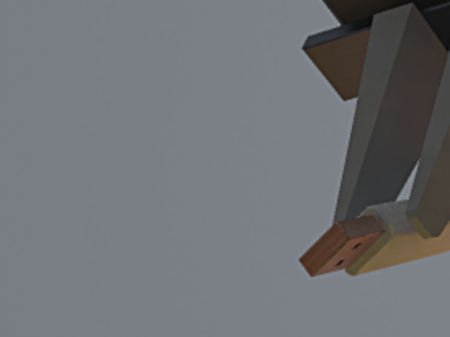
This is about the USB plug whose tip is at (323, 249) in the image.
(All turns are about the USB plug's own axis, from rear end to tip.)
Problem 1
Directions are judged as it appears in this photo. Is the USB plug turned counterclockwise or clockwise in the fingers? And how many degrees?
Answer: Counterclockwise, 26.9°
